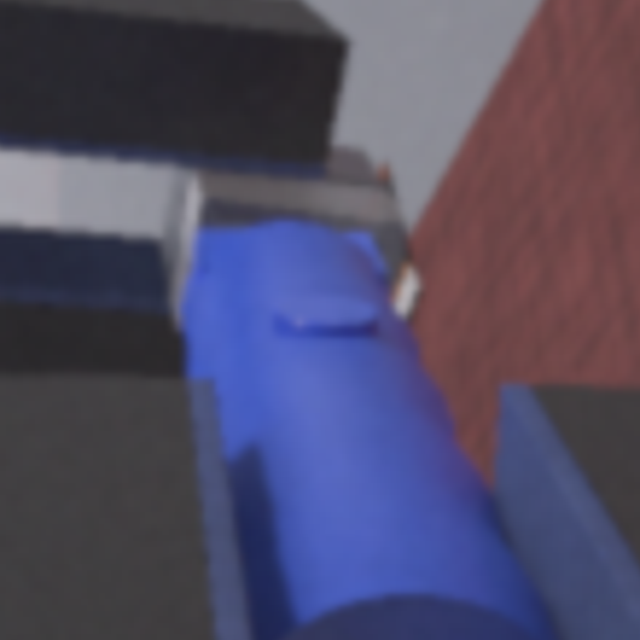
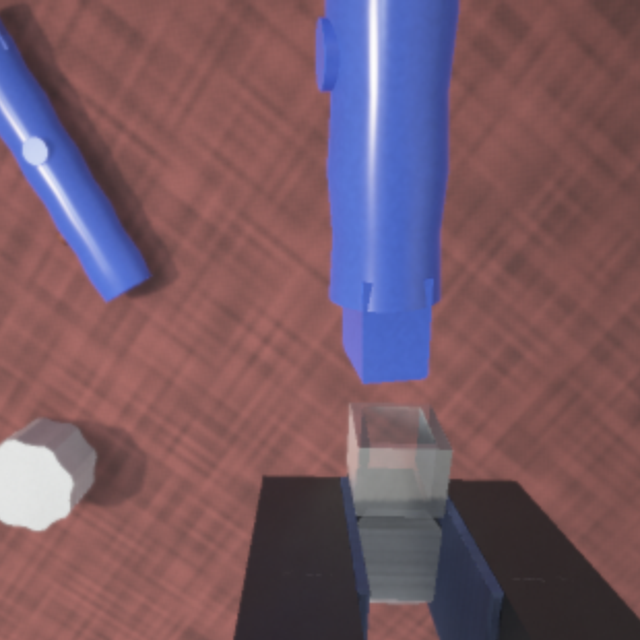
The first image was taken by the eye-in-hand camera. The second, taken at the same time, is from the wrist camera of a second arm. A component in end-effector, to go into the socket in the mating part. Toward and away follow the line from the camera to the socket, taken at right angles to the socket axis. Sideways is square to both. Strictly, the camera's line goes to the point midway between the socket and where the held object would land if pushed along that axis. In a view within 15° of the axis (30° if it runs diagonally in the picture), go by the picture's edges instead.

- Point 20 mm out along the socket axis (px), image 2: (411, 264)
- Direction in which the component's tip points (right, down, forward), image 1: [-0.02, -0.31, 0.95]

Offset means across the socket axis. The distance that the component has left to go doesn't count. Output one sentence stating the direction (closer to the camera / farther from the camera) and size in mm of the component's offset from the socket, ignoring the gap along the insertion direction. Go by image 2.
The component is 3.1 mm closer to the camera.

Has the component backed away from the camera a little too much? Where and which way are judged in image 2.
No
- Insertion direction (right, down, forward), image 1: [-0.06, -0.37, 0.93]

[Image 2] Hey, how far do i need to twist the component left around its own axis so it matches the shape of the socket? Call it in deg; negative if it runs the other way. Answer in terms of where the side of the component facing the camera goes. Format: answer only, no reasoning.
7

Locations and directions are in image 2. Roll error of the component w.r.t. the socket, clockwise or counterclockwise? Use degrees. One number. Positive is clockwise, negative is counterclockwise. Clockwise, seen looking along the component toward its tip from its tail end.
-7
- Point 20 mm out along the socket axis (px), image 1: (329, 373)
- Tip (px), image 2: (382, 364)

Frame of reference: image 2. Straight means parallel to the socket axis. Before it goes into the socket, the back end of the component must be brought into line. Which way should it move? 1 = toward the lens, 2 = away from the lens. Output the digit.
2

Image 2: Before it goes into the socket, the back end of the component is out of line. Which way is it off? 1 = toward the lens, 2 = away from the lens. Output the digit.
1
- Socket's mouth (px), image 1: (292, 278)

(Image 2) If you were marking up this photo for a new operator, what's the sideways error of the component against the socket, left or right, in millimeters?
Left, 2.4 mm

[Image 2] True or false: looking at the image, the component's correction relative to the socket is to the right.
True
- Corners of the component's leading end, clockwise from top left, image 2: (345, 350), (399, 346), (425, 379), (363, 383)

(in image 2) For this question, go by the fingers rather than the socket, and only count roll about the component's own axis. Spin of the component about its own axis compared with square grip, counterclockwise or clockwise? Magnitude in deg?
0 deg
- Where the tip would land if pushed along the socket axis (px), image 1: (264, 241)
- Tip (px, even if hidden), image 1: (277, 277)

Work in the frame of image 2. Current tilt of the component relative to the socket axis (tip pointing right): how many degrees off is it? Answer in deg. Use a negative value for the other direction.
3

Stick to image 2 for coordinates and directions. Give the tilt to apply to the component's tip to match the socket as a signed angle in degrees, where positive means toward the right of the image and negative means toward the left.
-3°
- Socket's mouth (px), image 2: (397, 424)
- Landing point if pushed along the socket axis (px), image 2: (377, 431)
